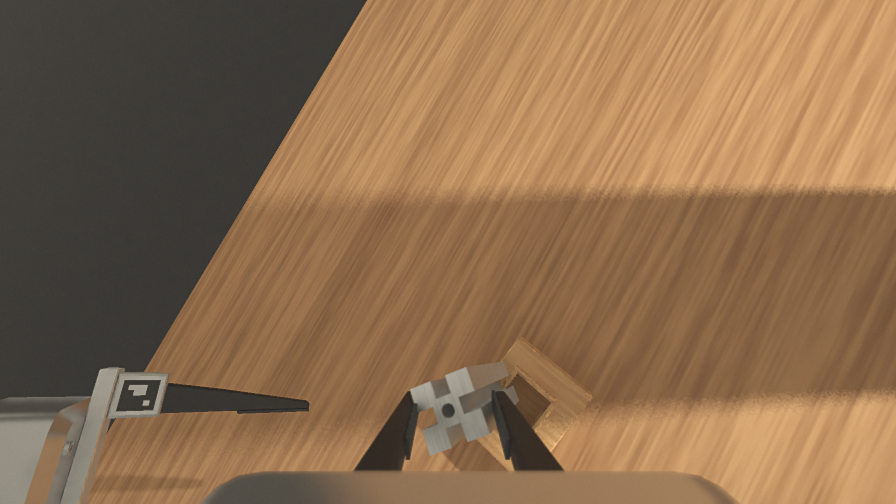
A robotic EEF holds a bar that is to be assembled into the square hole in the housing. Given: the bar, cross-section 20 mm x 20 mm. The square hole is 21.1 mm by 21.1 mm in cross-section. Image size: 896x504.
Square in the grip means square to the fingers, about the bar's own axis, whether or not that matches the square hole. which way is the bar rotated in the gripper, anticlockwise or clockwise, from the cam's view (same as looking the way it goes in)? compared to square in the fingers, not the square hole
anticlockwise
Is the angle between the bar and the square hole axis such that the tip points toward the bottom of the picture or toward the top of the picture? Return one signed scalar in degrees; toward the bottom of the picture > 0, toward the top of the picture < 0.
3
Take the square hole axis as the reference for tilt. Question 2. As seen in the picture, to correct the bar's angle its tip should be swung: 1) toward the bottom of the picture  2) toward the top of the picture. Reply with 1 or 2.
2
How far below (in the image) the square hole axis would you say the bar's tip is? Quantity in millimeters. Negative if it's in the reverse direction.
-8
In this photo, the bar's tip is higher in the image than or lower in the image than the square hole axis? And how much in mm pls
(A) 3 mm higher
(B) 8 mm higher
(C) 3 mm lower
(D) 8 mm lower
B
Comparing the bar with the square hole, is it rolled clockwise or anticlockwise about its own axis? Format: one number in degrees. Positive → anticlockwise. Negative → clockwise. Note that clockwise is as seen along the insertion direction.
-29
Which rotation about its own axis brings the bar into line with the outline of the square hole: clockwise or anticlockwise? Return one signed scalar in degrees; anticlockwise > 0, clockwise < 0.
29
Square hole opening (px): [521, 404]
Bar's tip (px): [493, 387]
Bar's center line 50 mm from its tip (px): [471, 398]
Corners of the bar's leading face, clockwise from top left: [468, 375], [503, 361], [519, 400], [482, 414]
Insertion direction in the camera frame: [0.29, 0.22, 0.93]
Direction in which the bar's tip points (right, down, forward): [0.28, 0.27, 0.92]
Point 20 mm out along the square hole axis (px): [516, 412]
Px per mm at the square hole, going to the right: 2.0
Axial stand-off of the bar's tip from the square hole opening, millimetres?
Hard to tell when looking along the axis: about 0 to 18 mm. A look from the side would settle it.
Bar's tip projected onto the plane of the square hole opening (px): [494, 386]
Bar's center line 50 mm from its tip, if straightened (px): [470, 404]
